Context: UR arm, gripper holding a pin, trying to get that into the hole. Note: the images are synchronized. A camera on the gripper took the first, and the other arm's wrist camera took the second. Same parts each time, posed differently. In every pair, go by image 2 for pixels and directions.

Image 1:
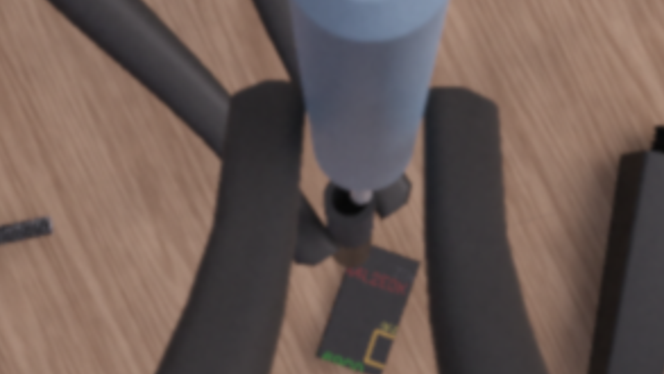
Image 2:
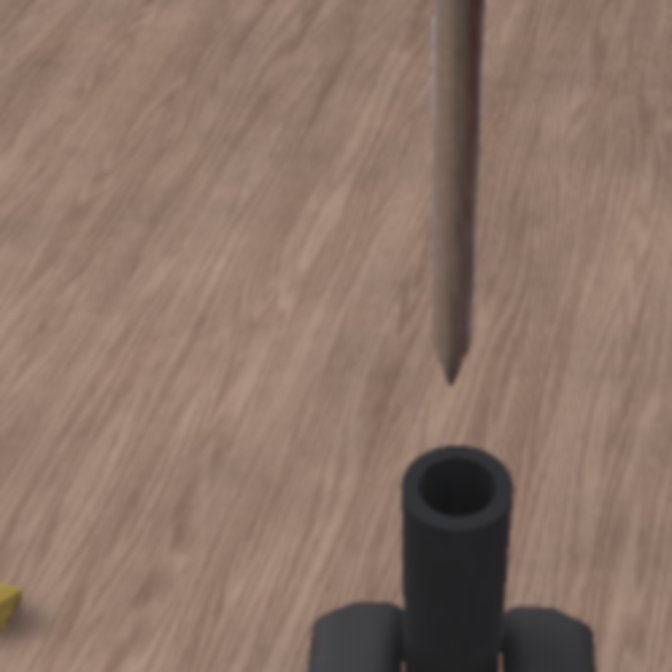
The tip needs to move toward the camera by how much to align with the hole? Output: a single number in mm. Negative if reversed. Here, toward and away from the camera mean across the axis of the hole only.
2.0
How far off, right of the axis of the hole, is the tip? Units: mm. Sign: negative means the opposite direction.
-0.6
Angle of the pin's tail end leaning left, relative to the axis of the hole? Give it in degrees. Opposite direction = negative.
0
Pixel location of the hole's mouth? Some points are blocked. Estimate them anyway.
(457, 486)
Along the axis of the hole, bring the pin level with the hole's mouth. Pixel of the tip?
(449, 465)

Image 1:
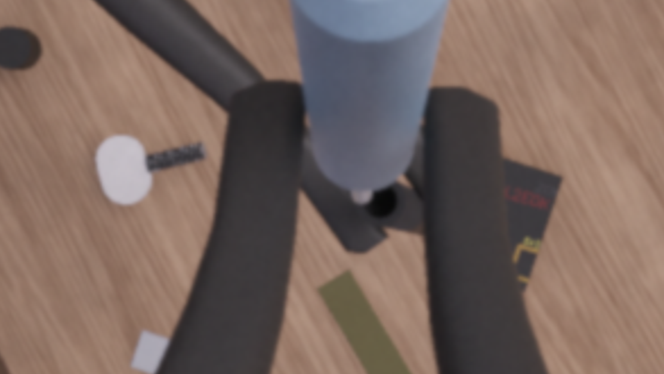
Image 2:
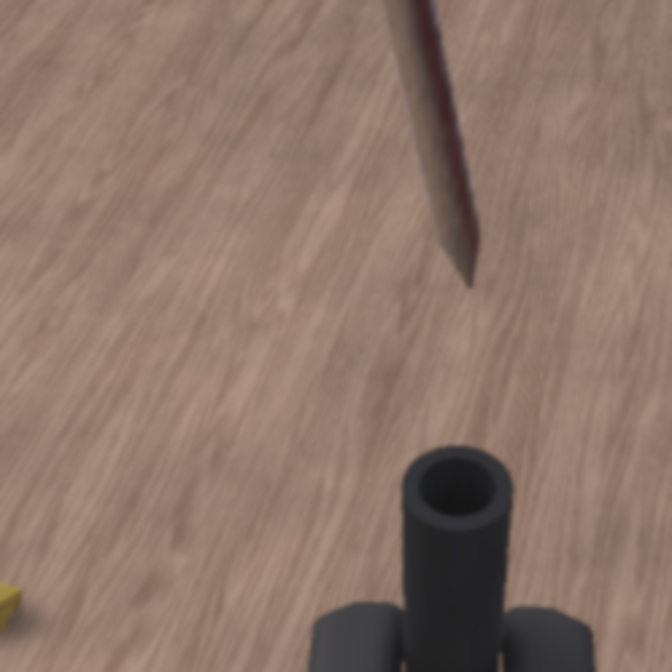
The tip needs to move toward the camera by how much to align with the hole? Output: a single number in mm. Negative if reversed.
0.5
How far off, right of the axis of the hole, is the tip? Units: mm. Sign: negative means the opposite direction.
0.4
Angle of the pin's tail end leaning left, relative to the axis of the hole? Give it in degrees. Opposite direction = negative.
11
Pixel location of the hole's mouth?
(457, 486)
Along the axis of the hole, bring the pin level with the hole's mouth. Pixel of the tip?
(463, 481)

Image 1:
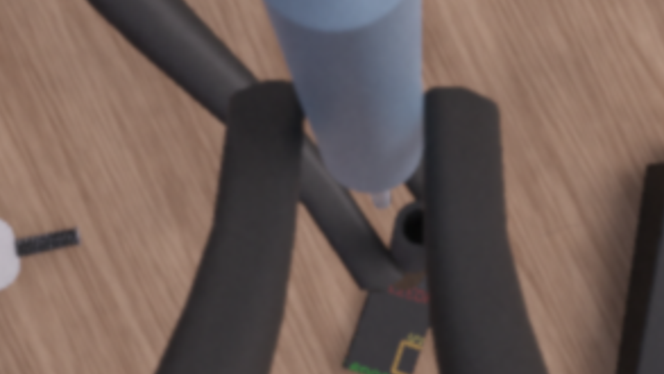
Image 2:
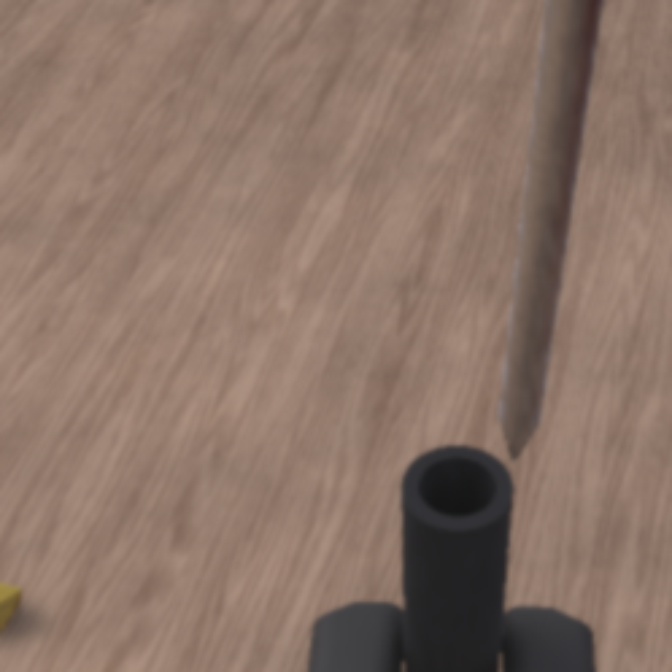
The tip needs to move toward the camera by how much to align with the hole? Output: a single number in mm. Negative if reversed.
-4.7
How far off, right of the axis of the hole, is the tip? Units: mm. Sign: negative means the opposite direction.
3.7
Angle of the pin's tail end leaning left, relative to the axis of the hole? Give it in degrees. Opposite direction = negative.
-2
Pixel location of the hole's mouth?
(457, 486)
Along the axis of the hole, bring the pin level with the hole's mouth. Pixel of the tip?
(508, 542)

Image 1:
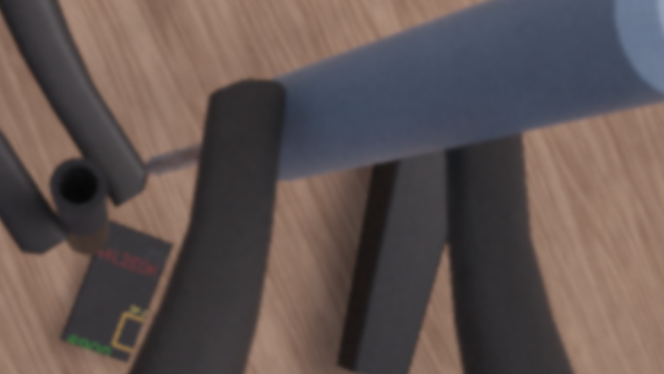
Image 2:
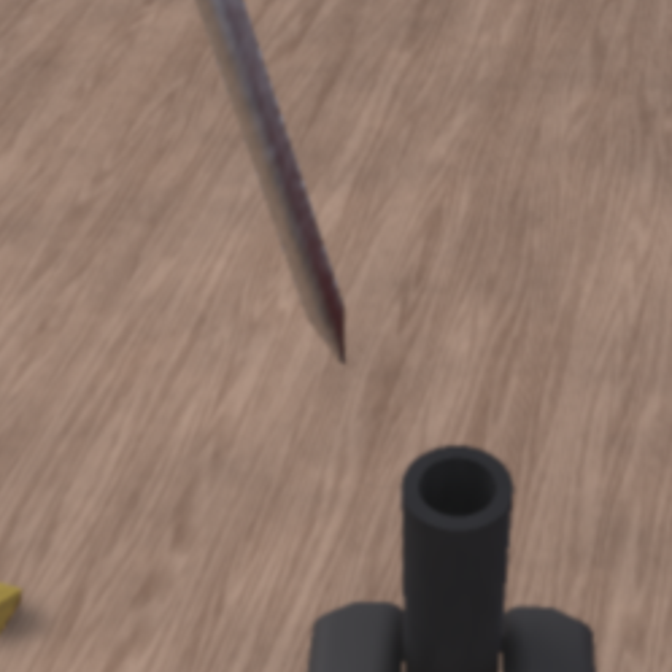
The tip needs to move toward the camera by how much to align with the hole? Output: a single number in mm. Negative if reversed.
4.3
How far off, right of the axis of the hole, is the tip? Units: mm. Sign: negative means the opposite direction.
-7.7
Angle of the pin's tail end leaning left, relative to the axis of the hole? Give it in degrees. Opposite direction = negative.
15
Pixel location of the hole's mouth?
(457, 486)
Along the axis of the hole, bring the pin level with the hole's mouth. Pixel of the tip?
(347, 442)

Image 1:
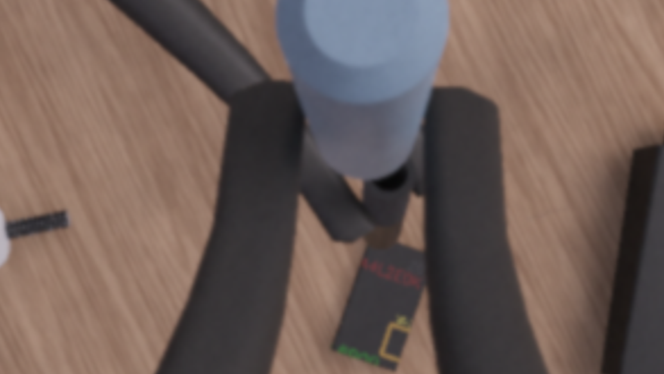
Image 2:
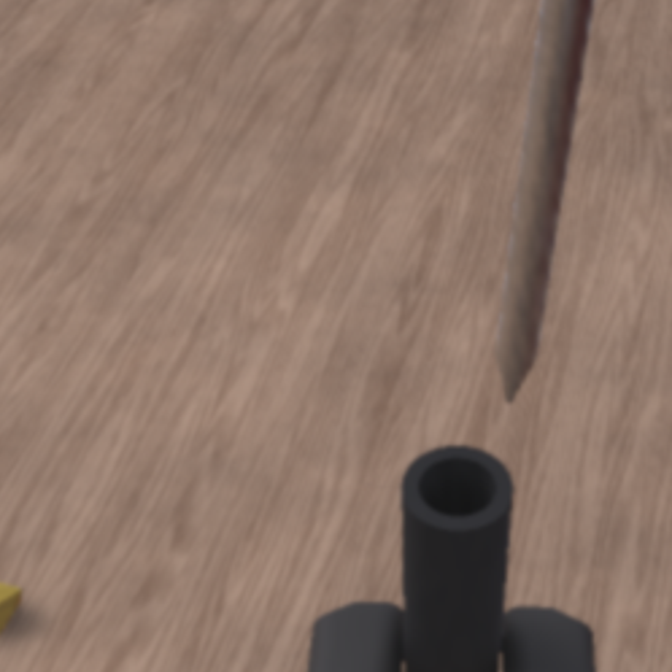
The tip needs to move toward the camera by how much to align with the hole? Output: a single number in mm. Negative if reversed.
-1.6
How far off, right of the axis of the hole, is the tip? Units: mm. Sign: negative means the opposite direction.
3.2
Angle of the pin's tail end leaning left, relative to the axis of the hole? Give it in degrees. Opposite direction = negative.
-4
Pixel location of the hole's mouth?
(457, 486)
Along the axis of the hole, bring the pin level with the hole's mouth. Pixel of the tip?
(502, 506)

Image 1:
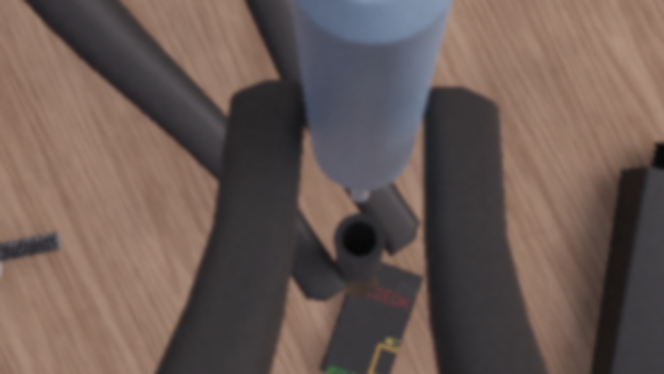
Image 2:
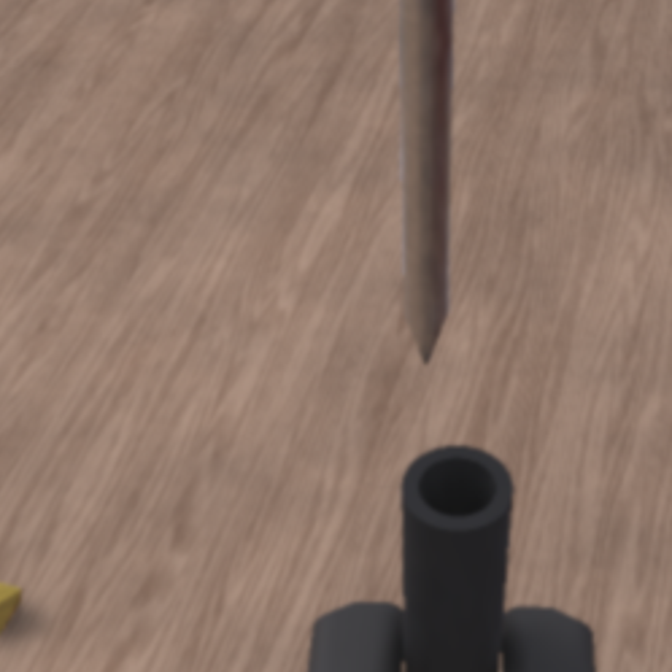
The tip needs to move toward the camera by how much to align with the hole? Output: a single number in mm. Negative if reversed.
-3.3
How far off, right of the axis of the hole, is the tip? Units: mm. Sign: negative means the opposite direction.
-2.2
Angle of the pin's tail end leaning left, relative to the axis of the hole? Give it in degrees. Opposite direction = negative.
0
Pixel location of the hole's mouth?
(457, 486)
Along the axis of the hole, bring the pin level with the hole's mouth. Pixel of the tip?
(425, 522)
